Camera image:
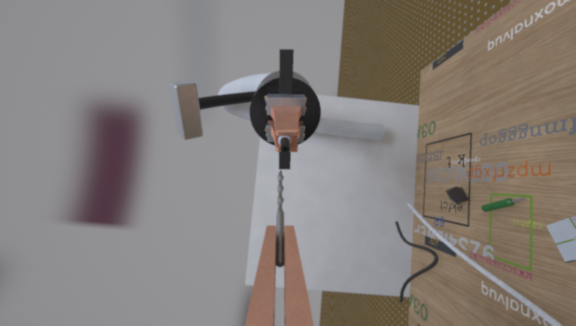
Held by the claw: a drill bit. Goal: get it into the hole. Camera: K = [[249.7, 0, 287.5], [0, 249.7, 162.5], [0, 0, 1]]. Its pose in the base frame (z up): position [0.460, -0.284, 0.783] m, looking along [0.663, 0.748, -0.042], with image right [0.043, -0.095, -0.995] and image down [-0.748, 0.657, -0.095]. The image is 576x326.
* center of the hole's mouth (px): (285, 149)
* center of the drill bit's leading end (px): (280, 172)
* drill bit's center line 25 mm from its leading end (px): (280, 199)
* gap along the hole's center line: 24 mm
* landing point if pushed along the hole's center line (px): (280, 158)
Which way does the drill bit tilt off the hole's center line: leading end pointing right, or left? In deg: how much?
1° right
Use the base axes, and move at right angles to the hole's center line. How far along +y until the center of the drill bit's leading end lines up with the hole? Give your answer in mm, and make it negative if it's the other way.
-7
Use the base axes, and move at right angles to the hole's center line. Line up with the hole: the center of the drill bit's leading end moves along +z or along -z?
-z
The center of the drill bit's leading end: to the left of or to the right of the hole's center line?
left
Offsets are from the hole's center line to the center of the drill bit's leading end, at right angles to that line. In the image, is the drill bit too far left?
Yes
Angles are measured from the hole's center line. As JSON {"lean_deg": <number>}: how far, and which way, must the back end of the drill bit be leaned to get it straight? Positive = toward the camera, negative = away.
{"lean_deg": 12}
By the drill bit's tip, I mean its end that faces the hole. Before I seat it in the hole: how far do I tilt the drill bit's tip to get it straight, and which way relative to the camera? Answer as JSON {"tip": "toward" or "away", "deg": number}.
{"tip": "away", "deg": 12}
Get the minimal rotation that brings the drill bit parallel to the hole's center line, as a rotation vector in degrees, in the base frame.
[-1, 1, 12]
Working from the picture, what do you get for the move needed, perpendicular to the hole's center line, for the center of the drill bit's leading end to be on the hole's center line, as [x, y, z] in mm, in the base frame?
[3.1, -6.5, -2.6]
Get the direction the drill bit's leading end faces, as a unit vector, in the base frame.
[0.97, 0.23, 0.04]
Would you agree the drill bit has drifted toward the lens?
No
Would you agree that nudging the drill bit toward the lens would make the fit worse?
No
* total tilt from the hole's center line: 12°
